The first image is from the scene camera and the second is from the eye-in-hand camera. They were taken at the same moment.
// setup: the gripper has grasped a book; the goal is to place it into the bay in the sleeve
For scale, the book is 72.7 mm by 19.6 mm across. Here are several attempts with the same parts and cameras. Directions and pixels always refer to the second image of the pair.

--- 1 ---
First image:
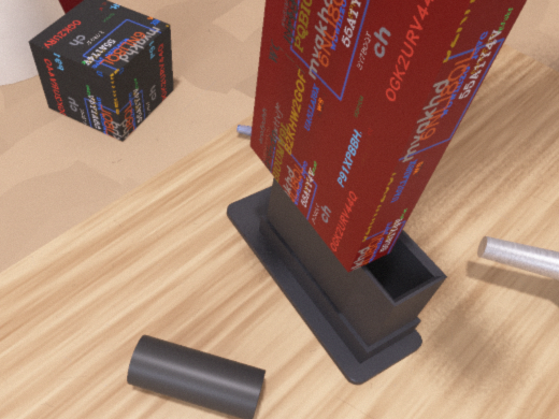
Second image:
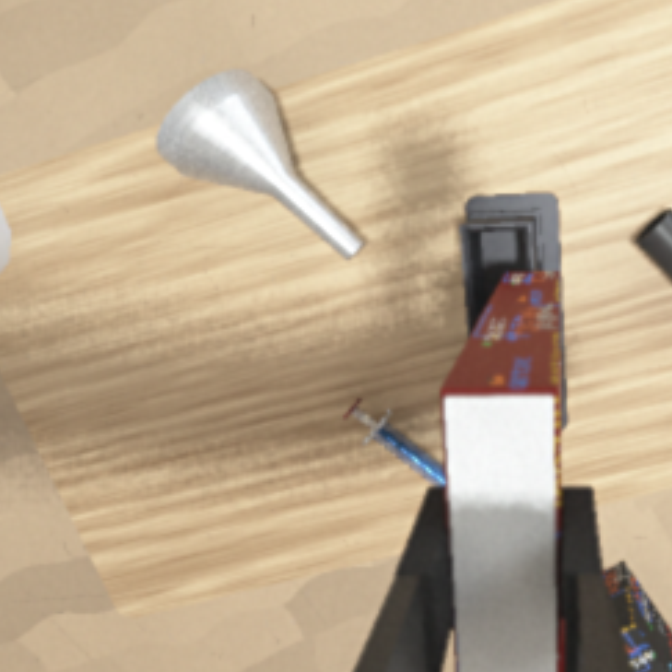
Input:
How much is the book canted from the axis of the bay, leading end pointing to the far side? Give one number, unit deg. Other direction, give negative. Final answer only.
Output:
0
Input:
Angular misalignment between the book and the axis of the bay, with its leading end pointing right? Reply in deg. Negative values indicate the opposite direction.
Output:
0
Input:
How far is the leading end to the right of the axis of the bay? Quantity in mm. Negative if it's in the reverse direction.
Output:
15.6
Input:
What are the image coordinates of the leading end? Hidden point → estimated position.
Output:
(534, 366)
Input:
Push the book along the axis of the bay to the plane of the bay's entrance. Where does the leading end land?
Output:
(535, 362)

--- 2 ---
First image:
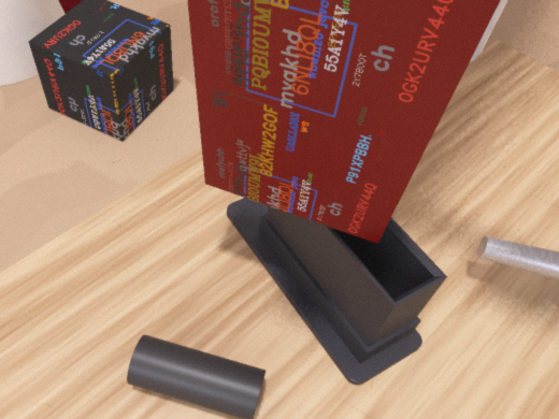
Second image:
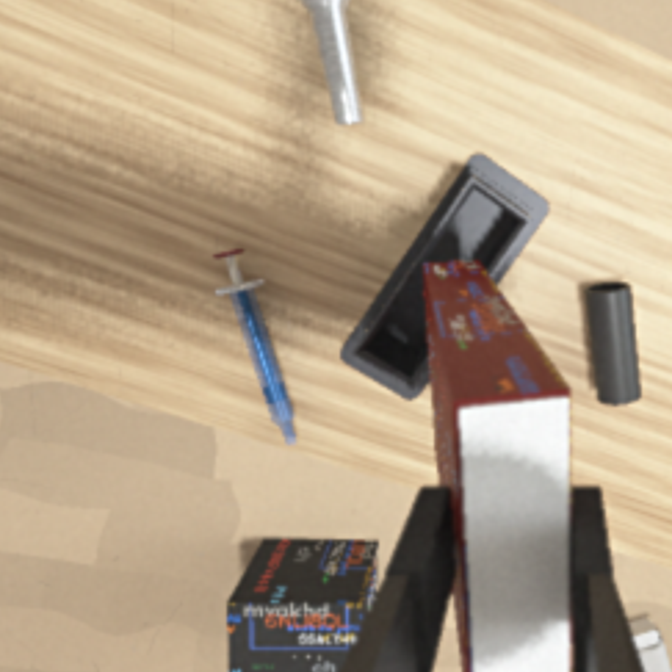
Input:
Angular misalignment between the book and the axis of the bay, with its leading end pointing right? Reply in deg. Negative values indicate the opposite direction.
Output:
-7
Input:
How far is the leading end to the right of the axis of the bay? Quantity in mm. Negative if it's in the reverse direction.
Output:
10.2
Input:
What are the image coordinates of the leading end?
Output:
(455, 357)
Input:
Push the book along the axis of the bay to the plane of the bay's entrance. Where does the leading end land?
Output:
(456, 352)

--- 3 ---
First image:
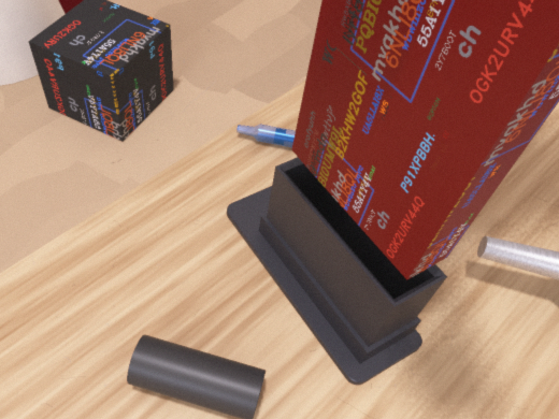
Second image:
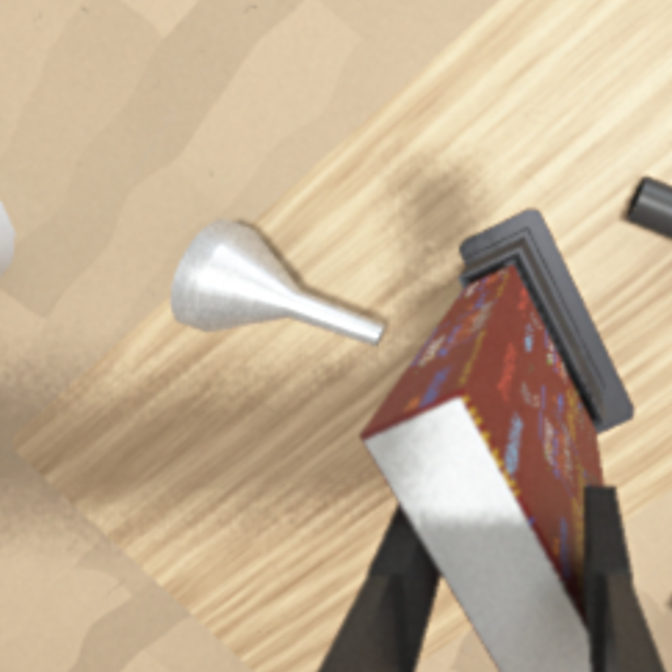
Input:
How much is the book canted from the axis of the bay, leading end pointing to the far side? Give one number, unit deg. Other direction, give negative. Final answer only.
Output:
0
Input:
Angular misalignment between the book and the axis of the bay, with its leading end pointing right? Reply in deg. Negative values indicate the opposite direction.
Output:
0
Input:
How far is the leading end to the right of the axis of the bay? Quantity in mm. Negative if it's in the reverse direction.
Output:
-0.4
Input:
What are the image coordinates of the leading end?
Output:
(532, 360)
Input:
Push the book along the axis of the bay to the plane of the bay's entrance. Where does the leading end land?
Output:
(533, 352)

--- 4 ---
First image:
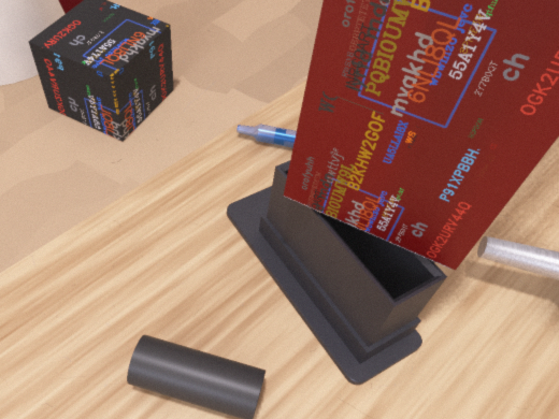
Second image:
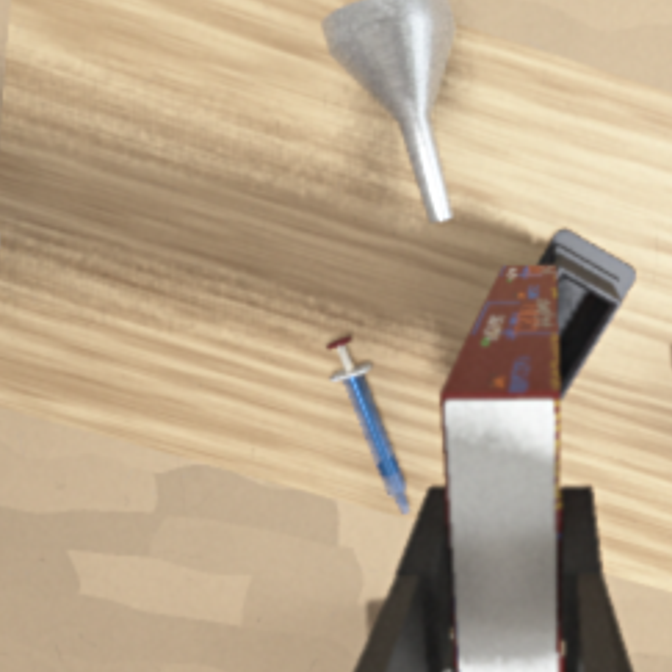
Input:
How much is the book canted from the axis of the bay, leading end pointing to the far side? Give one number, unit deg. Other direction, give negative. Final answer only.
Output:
0
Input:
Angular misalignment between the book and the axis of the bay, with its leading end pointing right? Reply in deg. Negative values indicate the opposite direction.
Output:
0
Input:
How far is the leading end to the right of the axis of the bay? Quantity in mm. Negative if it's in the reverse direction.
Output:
-3.1
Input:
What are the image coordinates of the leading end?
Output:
(531, 360)
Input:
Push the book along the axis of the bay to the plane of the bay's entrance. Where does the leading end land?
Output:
(531, 358)

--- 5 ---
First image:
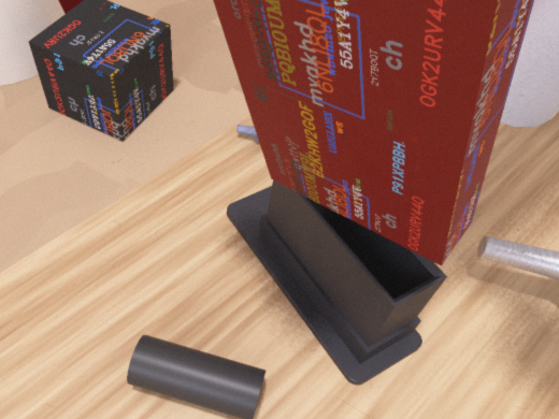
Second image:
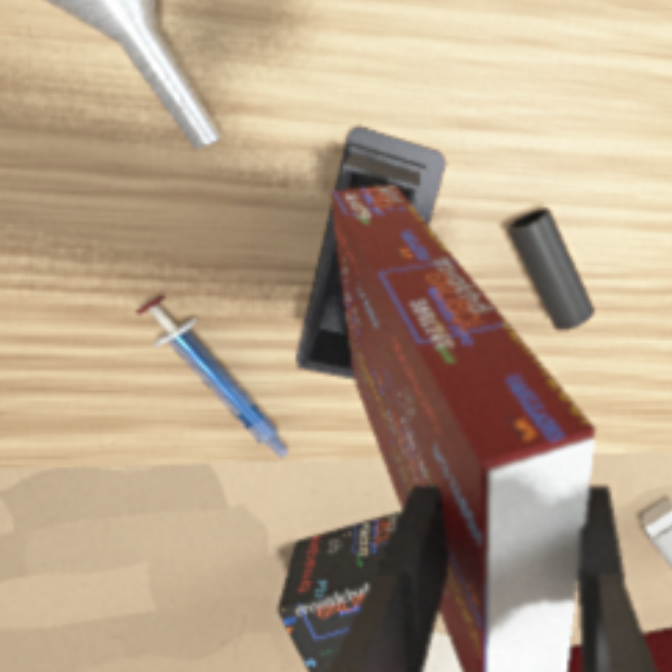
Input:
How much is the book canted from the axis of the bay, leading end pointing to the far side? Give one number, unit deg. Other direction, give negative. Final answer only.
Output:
-4
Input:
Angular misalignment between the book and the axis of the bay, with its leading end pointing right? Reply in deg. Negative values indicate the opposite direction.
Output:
-18
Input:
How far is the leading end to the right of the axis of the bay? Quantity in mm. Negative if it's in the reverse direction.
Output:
6.1
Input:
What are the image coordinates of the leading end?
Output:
(372, 290)
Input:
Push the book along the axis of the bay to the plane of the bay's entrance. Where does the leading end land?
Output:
(376, 273)
